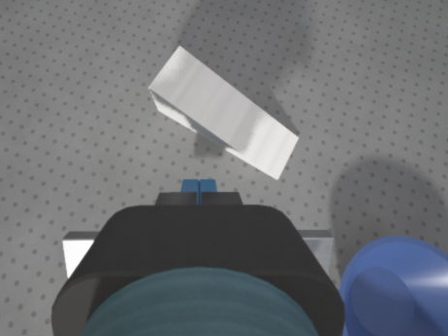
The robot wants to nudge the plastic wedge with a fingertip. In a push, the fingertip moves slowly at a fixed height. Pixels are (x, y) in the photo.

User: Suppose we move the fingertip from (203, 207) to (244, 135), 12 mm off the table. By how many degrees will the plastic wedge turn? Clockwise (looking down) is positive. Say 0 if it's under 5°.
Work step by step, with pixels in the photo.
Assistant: In the photo, it goes mostly up.
The center of mass is at (211, 108).
The push's line passes right of the center of mass.
Pushing up, right of the center of mass, turns it counterclockwise.
Answer: -20
